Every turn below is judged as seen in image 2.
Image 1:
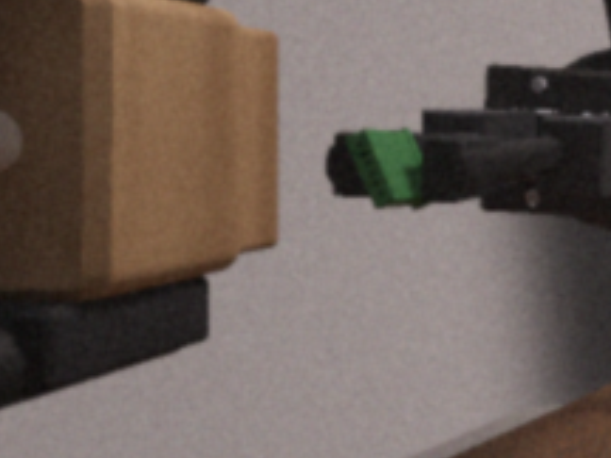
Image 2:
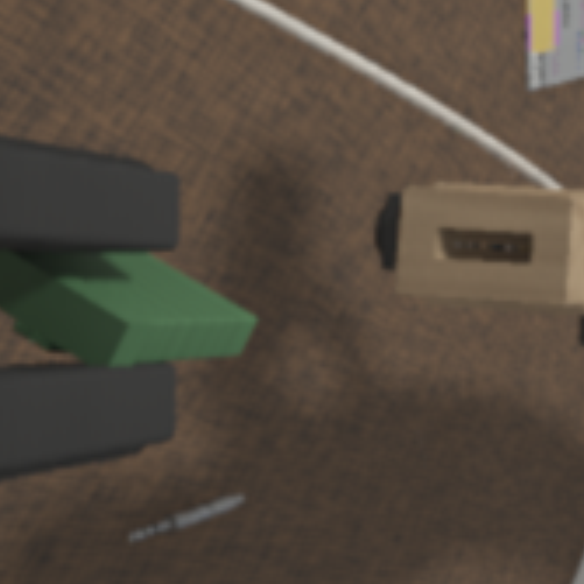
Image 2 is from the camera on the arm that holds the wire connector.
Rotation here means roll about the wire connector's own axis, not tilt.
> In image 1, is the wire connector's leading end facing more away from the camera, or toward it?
toward

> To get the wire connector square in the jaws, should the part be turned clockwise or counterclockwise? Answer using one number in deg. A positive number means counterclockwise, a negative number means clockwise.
28.4

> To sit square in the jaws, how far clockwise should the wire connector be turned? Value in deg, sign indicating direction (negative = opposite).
-28.4
